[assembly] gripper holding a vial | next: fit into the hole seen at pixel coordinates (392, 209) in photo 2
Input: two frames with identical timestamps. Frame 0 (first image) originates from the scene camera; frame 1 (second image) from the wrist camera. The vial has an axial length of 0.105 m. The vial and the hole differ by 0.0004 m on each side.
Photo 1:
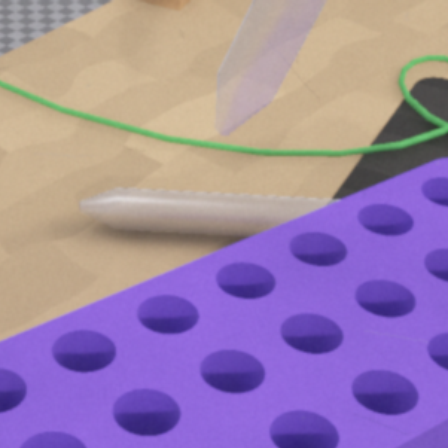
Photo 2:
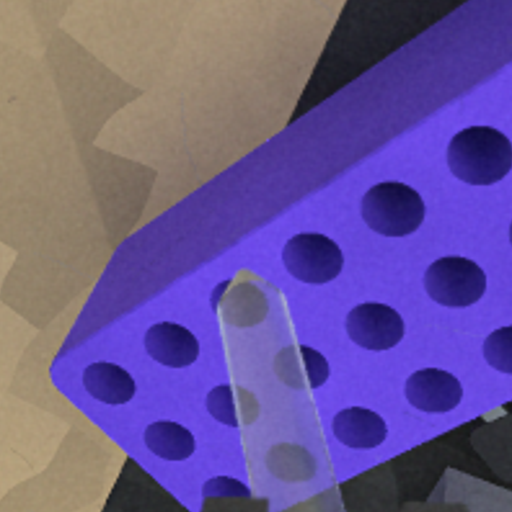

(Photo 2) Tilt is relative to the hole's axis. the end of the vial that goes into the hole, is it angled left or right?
left
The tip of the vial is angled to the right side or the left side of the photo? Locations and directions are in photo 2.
It is angled to the left side.
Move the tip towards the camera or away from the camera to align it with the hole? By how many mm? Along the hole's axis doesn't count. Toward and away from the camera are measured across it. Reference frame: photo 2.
6.3 mm towards
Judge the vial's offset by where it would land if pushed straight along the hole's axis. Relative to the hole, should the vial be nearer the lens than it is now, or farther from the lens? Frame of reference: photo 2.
Nearer
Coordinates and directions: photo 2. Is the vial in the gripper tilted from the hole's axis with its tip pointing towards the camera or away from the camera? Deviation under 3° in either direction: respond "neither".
away
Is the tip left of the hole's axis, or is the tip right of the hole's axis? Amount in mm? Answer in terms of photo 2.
25.4 mm left
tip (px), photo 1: [221, 131]
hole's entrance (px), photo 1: [318, 248]
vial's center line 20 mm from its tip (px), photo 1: [262, 52]
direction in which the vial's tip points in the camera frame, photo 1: [-0.36, 0.63, 0.68]
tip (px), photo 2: [244, 275]
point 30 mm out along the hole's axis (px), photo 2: [375, 288]
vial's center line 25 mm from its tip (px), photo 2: [262, 350]
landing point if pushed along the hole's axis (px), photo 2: [273, 200]
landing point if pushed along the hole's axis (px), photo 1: [209, 241]
